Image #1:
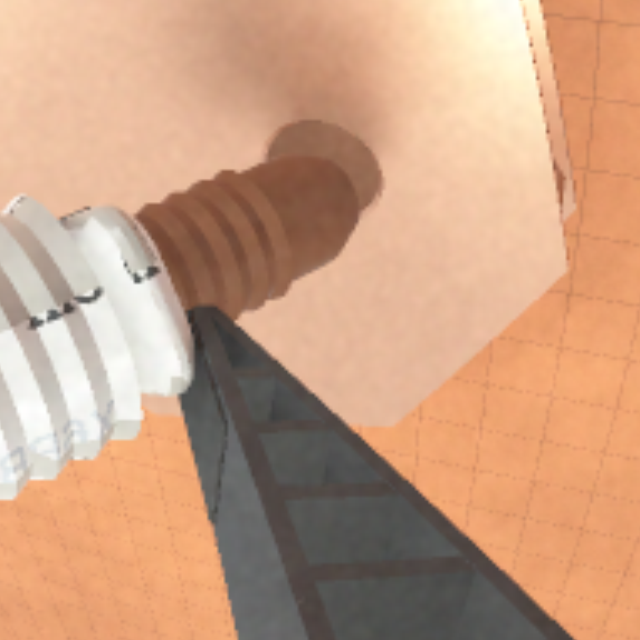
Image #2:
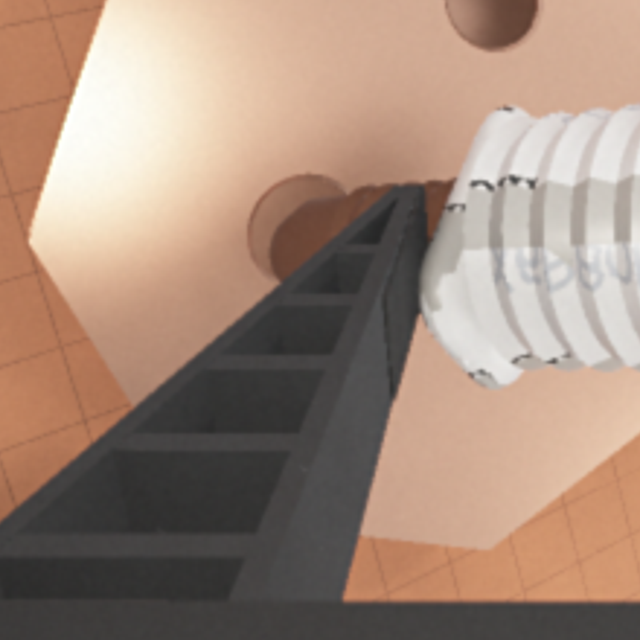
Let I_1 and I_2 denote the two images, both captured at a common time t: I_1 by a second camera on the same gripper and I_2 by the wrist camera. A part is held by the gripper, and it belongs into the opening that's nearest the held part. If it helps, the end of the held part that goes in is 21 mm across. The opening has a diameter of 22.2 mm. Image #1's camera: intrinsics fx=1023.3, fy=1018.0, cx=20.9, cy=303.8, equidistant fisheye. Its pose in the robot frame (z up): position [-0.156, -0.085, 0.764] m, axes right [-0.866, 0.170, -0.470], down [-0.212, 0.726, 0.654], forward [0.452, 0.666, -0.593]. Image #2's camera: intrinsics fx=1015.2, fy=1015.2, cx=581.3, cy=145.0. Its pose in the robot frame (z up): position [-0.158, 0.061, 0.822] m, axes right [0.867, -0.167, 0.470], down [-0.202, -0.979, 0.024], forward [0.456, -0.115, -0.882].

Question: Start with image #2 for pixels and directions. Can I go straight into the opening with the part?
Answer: No. Tilt the part's tail end 34° left and 5° toward the bottom of the picture, pivoting on its leading end. Shift the part 4.1 mm right and 2.9 mm toward the top of the picture. Then slide it straight in.
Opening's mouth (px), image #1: (320, 174)
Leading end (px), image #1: (333, 195)
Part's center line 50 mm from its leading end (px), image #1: (93, 309)
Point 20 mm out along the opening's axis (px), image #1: (290, 239)
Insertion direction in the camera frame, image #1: [0.47, -0.65, 0.59]
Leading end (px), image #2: (296, 252)
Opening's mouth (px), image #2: (308, 232)
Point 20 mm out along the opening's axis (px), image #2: (332, 243)
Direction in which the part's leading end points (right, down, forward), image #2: [-0.88, 0.08, 0.46]
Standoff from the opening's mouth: 8.0 mm
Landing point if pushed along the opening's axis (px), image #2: (287, 248)
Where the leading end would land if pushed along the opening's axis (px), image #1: (344, 169)
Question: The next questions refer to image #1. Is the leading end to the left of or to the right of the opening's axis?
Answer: Right
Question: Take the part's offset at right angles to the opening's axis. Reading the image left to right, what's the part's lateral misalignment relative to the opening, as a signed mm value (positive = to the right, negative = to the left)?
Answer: +3.7 mm
